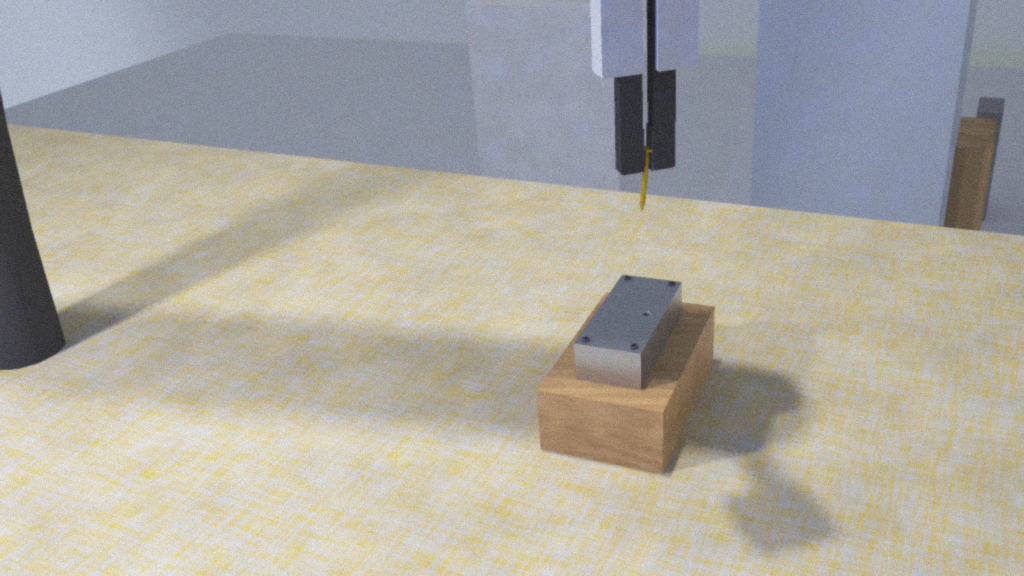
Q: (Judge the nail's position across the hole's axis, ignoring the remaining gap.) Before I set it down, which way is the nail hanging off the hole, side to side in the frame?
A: Left
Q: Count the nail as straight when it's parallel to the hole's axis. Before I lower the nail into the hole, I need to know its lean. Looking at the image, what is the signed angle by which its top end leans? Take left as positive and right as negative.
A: -6°
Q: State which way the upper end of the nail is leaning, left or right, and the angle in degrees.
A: Right, 6 degrees
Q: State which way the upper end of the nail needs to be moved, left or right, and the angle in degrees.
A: Left, 6 degrees
